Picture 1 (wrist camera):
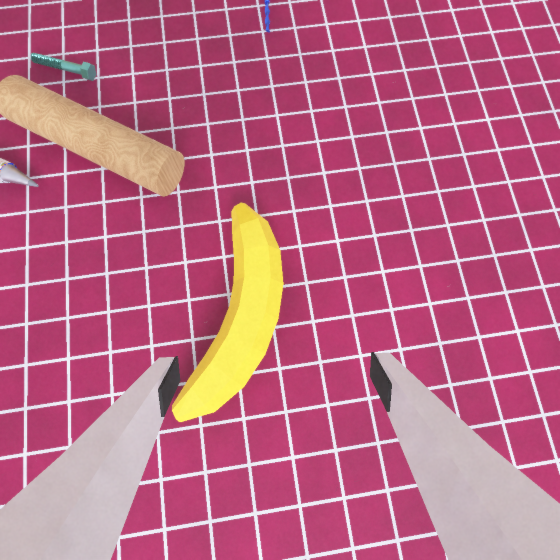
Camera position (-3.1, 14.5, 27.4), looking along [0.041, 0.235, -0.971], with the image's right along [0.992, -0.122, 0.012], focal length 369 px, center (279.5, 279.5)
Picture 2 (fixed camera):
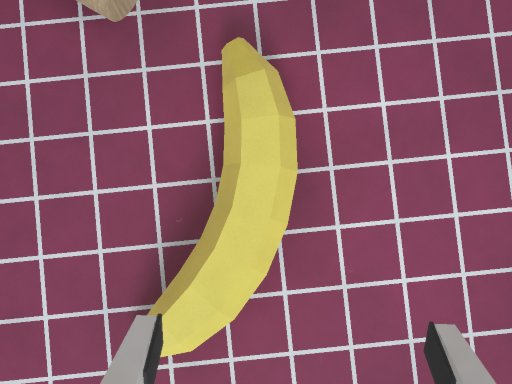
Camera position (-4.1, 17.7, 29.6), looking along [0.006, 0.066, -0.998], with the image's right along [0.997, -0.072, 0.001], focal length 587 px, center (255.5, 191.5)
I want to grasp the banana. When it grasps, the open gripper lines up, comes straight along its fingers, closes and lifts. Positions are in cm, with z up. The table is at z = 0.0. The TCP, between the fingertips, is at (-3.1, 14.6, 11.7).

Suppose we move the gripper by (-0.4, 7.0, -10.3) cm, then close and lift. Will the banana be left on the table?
No
